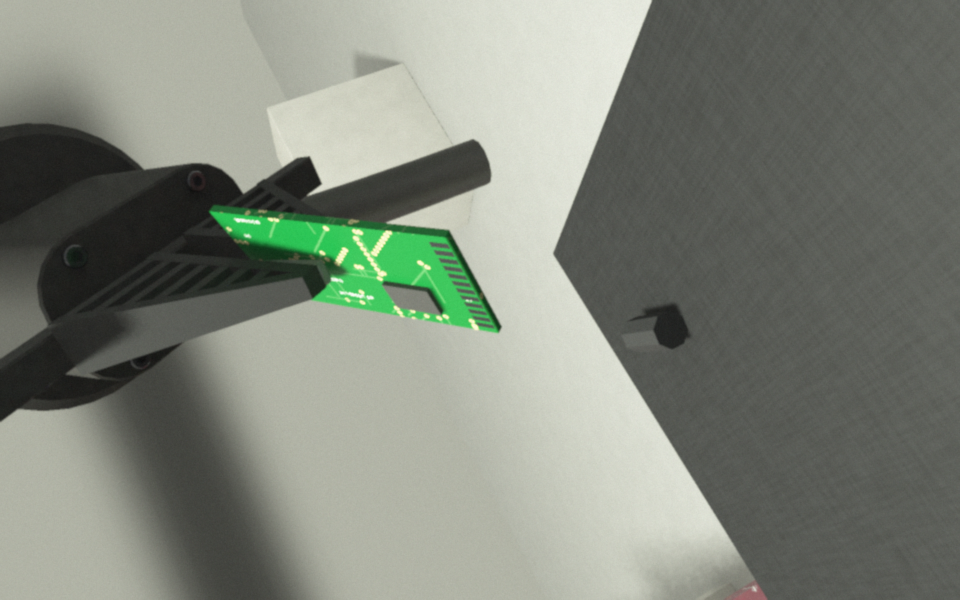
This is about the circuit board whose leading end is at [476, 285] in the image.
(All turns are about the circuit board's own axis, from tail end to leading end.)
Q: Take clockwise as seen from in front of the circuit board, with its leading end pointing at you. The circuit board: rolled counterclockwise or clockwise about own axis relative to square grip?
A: counterclockwise
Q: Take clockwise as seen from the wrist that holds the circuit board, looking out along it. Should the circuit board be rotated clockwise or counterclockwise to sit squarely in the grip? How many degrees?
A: counterclockwise, 19 deg
